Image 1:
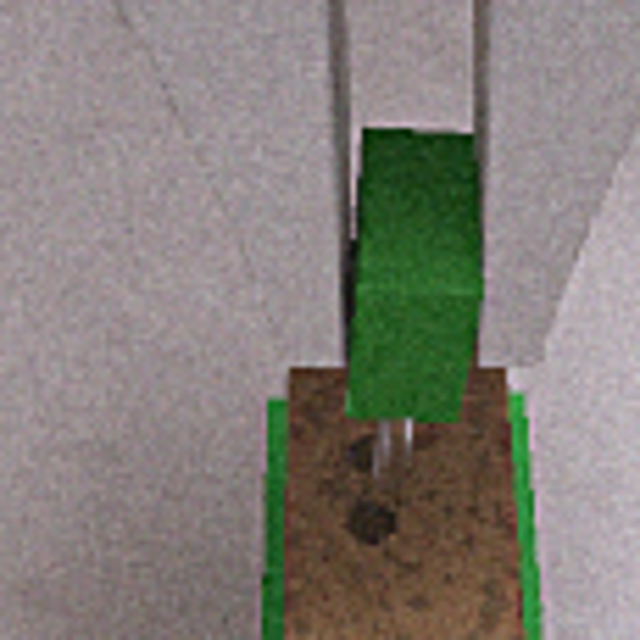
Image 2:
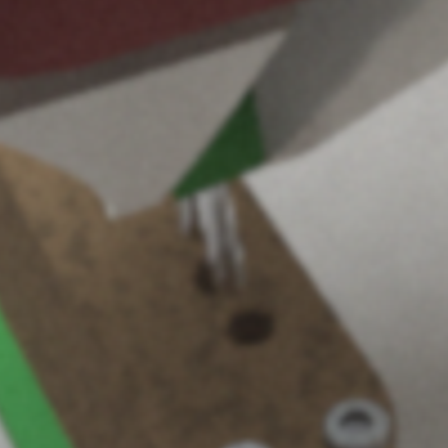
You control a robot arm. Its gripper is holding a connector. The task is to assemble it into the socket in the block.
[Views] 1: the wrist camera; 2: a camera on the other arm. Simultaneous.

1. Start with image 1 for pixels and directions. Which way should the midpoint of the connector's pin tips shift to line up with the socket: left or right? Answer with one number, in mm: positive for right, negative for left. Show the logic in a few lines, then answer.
Tip at (387, 445), socket at (371, 484)
Gap along the axis ≈ 6.5 mm
Pushed straight in, it lands at (388, 483)
Its miss has a component of 17.2 px right
Scale that way ≈ 10.41 px/mm
Offset = 17.2 / 10.41 = 1.7 mm
Answer: -1.7
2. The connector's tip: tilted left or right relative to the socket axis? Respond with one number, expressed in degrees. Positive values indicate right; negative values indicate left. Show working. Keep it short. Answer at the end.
Tip at (387, 445)
30 mm back along its center line: (417, 228)
If it were straight, that would be at (381, 222)
The difference has a component of 35.2 px right
At about 13.27 px/mm, that's 35.2 / 13.27 = 2.7 mm
Its rear end leans asin(2.7 / 30) = 5° that way, so its tip points left
Answer: -5
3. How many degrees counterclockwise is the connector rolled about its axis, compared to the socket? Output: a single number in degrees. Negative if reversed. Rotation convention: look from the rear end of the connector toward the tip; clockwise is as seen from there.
-1
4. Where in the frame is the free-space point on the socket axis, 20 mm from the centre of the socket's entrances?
(365, 355)
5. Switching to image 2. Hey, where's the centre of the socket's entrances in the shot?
(233, 299)
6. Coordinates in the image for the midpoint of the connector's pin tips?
(214, 256)
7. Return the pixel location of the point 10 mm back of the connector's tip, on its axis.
(198, 179)
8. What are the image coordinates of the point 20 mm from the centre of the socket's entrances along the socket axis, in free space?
(221, 143)
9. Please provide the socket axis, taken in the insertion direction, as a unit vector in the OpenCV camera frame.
[0.01, 0.85, 0.53]
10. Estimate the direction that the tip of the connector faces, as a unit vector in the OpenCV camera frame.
[0.10, 0.83, 0.54]
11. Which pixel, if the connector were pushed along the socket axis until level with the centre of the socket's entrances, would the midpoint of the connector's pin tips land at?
(217, 305)
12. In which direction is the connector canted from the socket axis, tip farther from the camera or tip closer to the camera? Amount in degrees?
1° farther
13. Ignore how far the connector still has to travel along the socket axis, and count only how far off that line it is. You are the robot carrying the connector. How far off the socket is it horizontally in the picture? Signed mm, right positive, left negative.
-1.5 mm
